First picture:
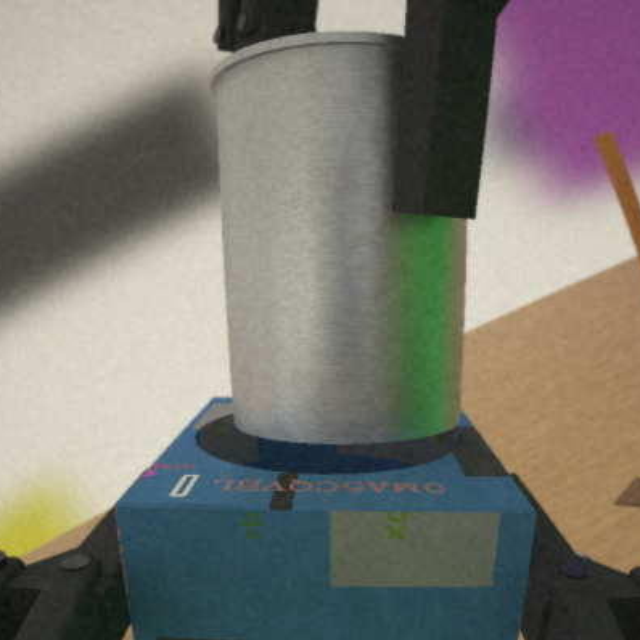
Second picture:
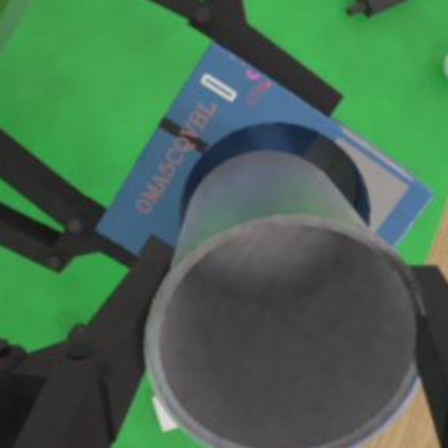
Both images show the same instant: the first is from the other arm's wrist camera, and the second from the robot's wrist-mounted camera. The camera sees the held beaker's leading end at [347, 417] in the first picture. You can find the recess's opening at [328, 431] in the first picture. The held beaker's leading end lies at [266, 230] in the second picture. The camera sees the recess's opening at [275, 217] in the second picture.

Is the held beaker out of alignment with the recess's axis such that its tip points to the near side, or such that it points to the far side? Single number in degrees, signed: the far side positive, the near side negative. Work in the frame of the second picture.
0
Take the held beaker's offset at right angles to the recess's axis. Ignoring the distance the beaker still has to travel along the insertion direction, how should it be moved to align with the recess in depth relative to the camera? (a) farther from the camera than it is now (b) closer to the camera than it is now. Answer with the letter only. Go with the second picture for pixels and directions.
b
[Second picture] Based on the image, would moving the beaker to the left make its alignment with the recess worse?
Yes
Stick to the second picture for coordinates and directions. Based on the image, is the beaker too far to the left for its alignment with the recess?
Yes
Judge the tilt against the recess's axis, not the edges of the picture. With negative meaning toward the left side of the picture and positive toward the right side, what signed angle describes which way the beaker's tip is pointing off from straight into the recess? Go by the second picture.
-3°
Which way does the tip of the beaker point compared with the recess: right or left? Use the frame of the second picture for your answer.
Left
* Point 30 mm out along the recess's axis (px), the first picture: [329, 289]
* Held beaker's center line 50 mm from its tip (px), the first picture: [343, 177]
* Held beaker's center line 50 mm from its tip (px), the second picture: [280, 304]
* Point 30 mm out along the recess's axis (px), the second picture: [278, 253]
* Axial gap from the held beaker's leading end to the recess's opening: 3 mm
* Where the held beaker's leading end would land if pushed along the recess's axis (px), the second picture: [266, 227]
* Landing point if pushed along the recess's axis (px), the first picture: [346, 432]
